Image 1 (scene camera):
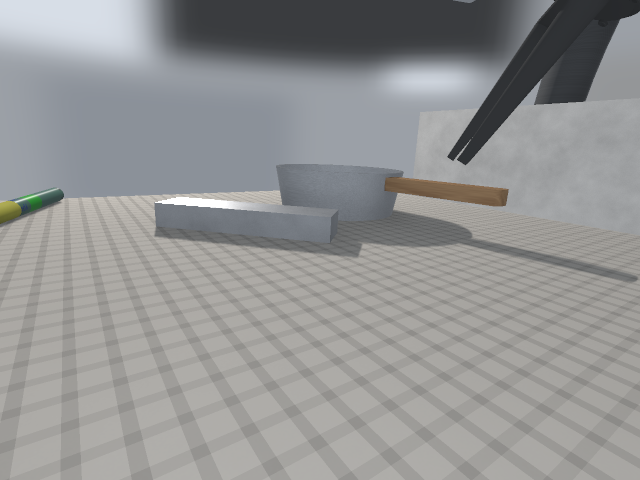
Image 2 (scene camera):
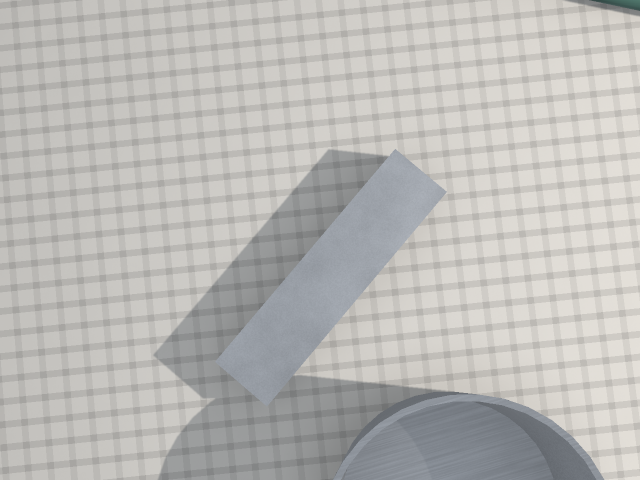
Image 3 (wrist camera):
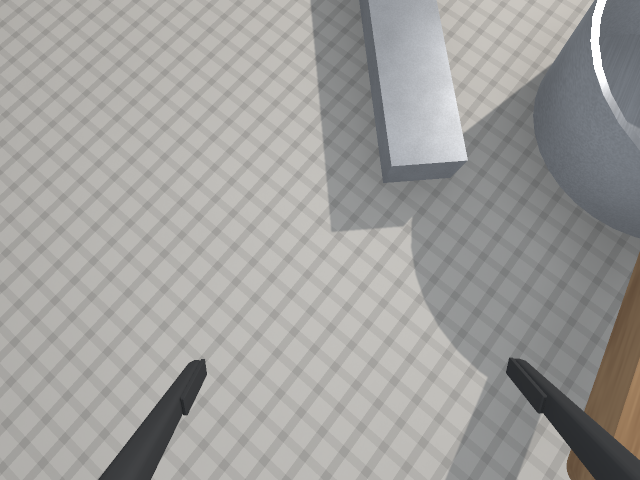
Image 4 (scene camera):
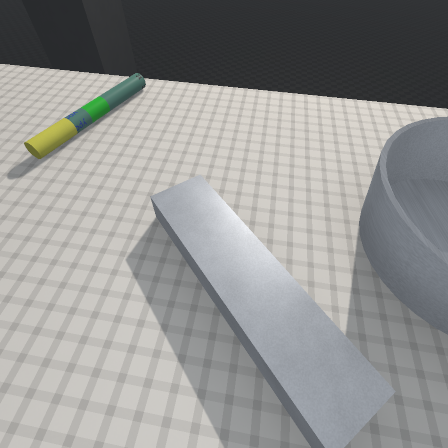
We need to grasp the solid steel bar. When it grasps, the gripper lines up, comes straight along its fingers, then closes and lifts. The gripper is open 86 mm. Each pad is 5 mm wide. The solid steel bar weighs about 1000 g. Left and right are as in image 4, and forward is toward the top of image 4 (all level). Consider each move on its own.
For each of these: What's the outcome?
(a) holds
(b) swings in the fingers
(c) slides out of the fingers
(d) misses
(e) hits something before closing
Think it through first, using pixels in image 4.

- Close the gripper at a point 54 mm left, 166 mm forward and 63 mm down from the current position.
Open fingertips: (166, 313) and (292, 246)
Their height above the table: 9 mm
Way in: clear.
The fingers overlap it by 17 mm from their tips.
Width at the pads: 39 mm
Once gripped, the pads press on it head-on.
Weight: about 1000 g
Center of mass: (244, 281)
The pads can hold that.
Answer: a

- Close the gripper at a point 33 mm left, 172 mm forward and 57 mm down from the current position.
Open fingertips: (207, 299) and (326, 234)
Their height above the table: 14 mm
Way in: clear.
The fingers overlap it by 10 mm from their tips.
Width at the pads: 38 mm
Once gripped, the pads press on it head-on.
Weight: about 1000 g
Center of mass: (244, 281)
The pads can hold that.
Answer: a

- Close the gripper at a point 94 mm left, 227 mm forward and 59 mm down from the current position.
Open fingertips: (116, 219) and (228, 175)
Their height above the table: 12 mm
Way in: clear.
The fingers overlap it by 13 mm from their tips.
Width at the pads: 38 mm
Once gripped, the pads press on it head-on.
Weight: about 1000 g
Center of mass: (244, 281)
That's more twist than the pads can resist.
Answer: b

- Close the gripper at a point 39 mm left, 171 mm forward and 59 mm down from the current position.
Open fingertips: (194, 304) and (315, 238)
Their height above the table: 12 mm
Way in: clear.
The fingers overlap it by 13 mm from their tips.
Width at the pads: 38 mm
Once gripped, the pads press on it head-on.
Weight: about 1000 g
Center of mass: (244, 281)
The pads can hold that.
Answer: a

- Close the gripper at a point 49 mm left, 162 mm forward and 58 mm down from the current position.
Open fingertips: (175, 319) and (303, 248)
Their height above the table: 13 mm
Way in: clear.
The fingers overlap it by 12 mm from their tips.
Width at the pads: 38 mm
Once gripped, the pads press on it head-on.
Weight: about 1000 g
Center of mass: (244, 281)
The pads can hold that.
Answer: a

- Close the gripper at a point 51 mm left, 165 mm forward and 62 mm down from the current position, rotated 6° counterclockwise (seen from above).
Open fingertips: (175, 322) and (293, 243)
Their height above the table: 9 mm
Way in: clear.
The fingers overlap it by 16 mm from their tips.
Width at the pads: 38 mm
Once gripped, the pads press on it head-on.
Weight: about 1000 g
Center of mass: (244, 281)
The pads can hold that.
Answer: a

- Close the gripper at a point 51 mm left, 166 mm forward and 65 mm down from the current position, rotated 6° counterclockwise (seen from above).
Open fingertips: (176, 321) and (292, 244)
Their height above the table: 6 mm
Way in: clear.
The fingers overlap it by 19 mm from their tips.
Width at the pads: 38 mm
Once gripped, the pads press on it head-on.
Weight: about 1000 g
Center of mass: (244, 281)
The pads can hold that.
Answer: a
